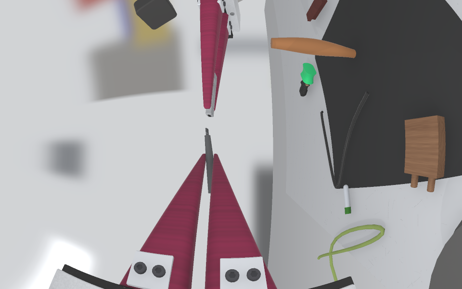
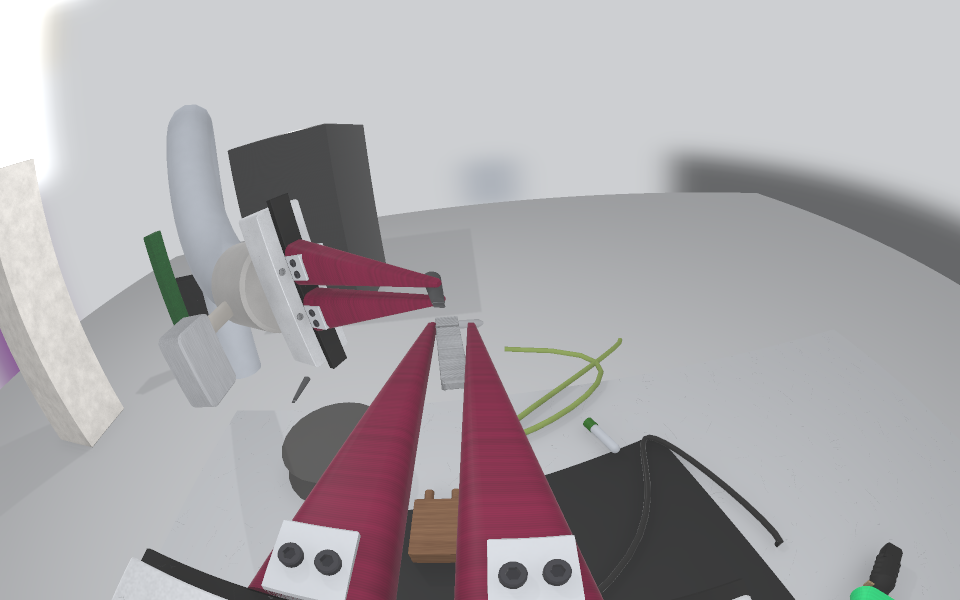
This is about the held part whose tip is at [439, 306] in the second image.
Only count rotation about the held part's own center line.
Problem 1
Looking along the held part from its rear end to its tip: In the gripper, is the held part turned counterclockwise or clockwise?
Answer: Counterclockwise
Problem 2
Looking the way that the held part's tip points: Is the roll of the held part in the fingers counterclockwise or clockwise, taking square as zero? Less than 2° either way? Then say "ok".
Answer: Counterclockwise
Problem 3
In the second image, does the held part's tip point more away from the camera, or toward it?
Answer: Toward
